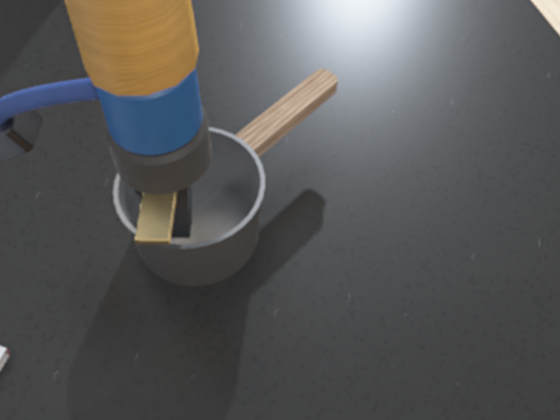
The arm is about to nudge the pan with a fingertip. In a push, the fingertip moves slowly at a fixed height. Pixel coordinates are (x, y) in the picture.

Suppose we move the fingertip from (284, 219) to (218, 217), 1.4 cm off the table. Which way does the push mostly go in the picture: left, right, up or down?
left

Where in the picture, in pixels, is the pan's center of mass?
(201, 207)

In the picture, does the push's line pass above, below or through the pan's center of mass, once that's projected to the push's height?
Through it

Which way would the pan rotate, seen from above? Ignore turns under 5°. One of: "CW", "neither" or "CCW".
neither
